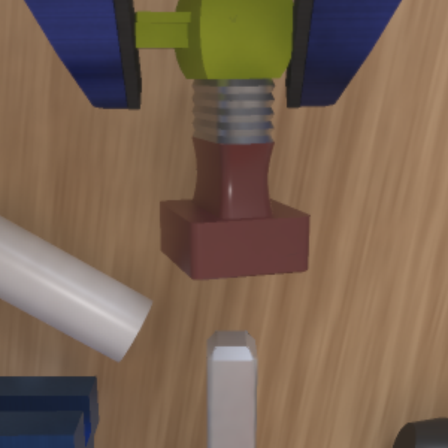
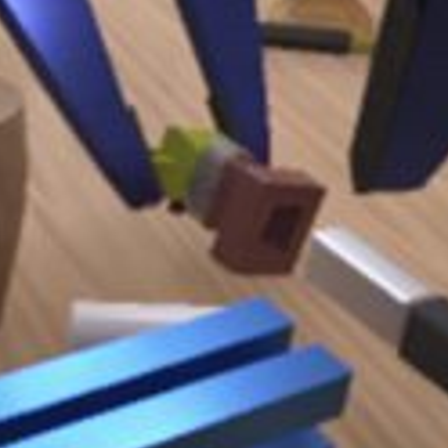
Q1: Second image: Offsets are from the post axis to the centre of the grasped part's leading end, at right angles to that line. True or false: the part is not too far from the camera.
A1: False
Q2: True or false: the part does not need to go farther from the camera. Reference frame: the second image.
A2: True
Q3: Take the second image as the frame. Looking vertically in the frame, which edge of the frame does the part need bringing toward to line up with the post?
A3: The top edge
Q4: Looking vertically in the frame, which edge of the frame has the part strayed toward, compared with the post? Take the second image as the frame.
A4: The bottom edge
